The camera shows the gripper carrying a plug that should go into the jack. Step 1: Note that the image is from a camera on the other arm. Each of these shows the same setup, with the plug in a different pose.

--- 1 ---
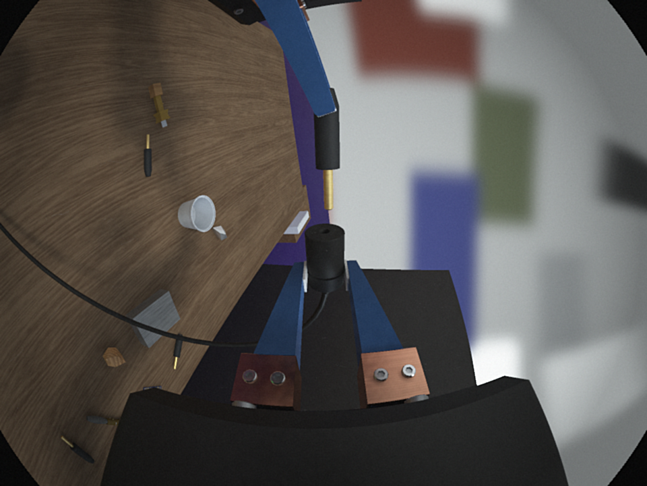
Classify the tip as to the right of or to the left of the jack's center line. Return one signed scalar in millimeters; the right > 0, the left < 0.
2
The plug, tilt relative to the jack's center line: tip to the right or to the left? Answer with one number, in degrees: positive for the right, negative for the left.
0
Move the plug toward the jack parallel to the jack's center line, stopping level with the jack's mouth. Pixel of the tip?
(329, 228)
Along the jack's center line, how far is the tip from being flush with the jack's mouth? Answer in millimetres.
9 mm

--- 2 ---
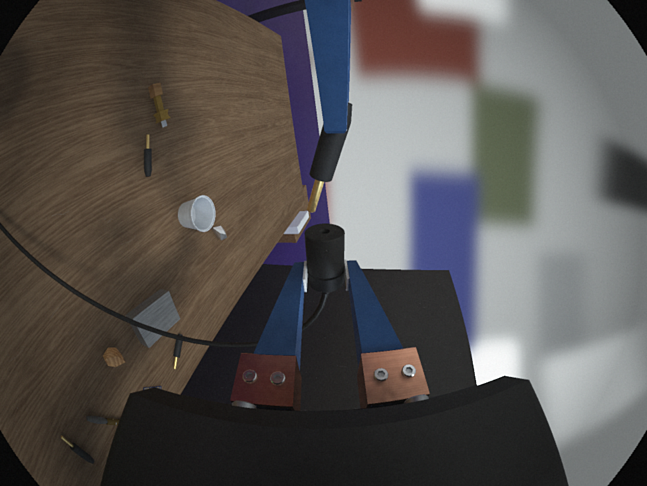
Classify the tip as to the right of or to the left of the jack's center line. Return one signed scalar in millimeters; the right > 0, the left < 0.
-6
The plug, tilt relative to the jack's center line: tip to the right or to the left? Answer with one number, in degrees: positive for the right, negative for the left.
-16
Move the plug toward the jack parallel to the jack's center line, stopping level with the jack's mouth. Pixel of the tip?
(311, 223)
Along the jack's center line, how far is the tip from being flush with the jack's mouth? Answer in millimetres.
6 mm

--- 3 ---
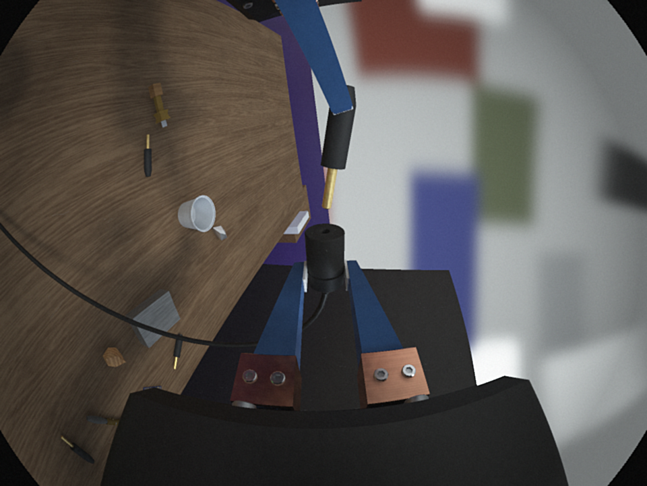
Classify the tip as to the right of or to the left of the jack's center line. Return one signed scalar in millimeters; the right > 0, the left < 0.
1
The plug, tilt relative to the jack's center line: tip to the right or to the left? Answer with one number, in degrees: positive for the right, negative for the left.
-10
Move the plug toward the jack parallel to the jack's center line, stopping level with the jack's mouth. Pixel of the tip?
(326, 230)
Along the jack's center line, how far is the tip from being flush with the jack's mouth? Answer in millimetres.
10 mm

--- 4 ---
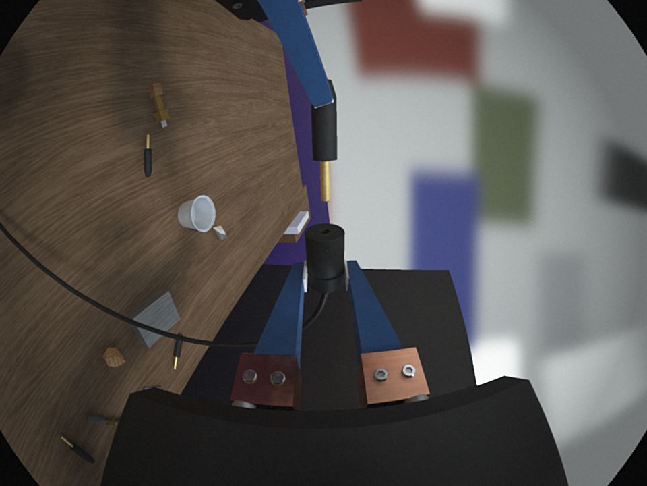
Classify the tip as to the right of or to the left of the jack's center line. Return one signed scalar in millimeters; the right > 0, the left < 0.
1
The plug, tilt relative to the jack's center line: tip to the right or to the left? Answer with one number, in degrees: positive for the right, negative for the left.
0
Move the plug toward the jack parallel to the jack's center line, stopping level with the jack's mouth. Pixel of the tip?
(326, 227)
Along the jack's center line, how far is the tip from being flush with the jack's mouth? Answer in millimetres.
13 mm

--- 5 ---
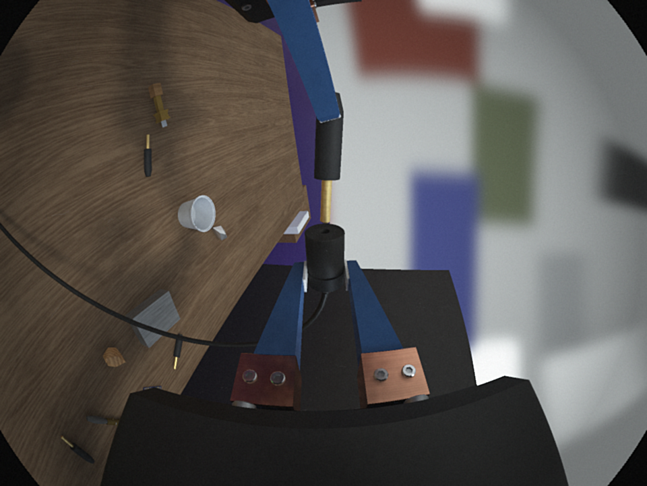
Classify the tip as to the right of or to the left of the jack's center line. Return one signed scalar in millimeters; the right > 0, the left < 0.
0
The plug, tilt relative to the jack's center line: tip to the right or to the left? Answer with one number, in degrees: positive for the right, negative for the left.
-4
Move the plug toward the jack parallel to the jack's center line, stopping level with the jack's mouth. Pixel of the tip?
(325, 236)
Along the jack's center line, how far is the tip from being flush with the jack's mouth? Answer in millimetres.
7 mm

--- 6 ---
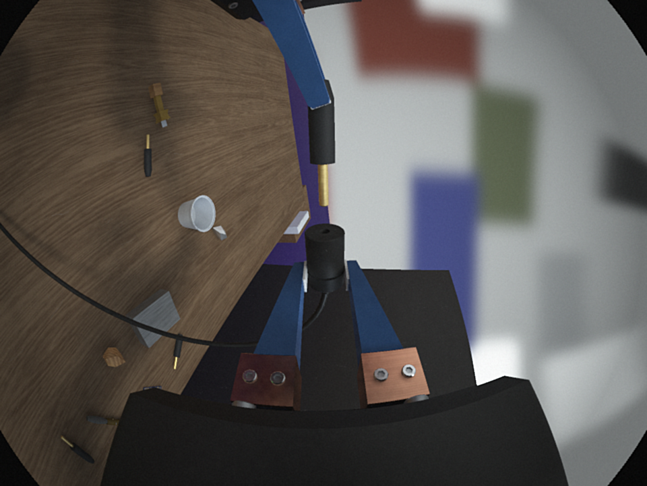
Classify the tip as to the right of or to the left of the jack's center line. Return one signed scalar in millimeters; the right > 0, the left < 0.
0
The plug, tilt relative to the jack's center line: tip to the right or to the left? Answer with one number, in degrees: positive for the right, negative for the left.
0
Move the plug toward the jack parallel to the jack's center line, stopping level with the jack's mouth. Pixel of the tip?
(324, 231)
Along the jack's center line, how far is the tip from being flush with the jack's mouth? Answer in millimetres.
12 mm
